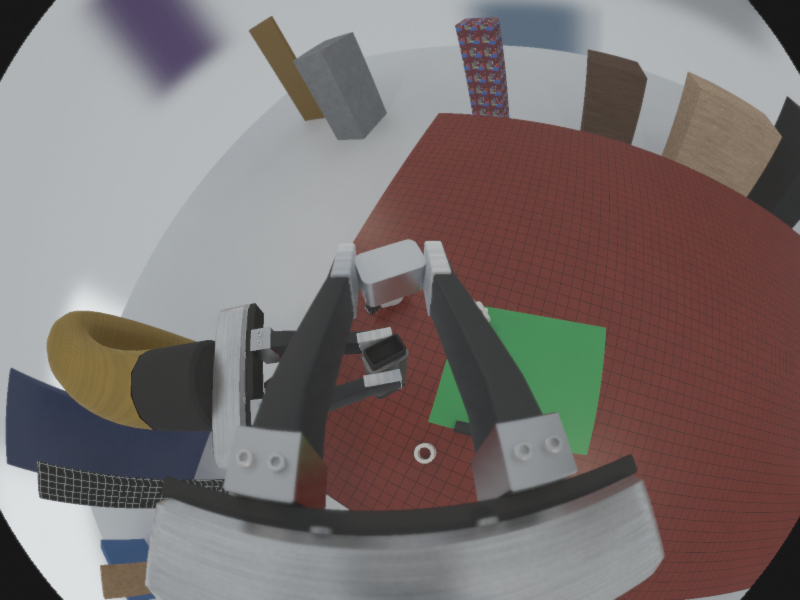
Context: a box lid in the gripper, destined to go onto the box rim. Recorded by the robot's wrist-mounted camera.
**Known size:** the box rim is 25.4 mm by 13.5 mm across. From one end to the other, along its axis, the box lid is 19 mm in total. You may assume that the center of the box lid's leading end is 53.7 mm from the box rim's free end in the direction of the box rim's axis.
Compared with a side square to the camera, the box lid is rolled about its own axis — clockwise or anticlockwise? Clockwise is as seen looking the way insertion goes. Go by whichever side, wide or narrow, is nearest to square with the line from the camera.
anticlockwise

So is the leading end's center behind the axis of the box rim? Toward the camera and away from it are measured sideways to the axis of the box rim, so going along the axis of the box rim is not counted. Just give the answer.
yes

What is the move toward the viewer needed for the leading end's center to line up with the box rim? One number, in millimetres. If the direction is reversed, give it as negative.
11.2

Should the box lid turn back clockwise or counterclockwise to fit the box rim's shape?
counterclockwise

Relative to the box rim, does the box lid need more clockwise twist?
No.

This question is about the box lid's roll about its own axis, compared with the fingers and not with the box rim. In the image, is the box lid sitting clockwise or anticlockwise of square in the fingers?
anticlockwise

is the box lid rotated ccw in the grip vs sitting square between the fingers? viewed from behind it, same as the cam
yes

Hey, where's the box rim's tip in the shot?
(384,349)

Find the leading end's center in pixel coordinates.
(391,285)

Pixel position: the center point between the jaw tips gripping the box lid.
(390,264)

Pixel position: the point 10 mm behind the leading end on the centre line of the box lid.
(390,272)

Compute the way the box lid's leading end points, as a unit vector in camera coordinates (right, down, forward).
[-0.01, 0.54, 0.84]

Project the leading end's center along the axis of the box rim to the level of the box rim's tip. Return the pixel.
(392,333)

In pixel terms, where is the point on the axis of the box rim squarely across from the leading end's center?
(380,305)
